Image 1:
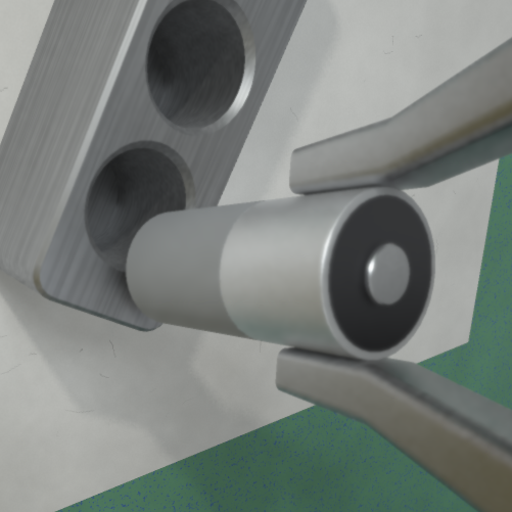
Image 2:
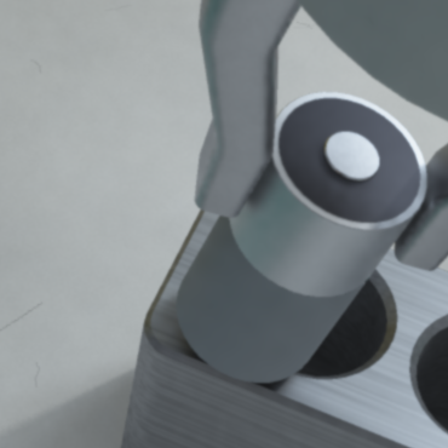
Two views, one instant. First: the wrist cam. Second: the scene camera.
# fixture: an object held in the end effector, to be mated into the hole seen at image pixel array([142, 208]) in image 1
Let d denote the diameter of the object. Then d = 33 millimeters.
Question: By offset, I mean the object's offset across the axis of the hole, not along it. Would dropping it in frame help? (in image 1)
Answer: No
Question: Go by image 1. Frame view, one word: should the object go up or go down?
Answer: up
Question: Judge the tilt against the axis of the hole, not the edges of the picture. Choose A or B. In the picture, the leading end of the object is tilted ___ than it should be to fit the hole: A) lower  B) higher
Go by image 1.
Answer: A
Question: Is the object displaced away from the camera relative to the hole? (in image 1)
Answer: Yes
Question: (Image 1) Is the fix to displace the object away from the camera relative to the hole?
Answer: No
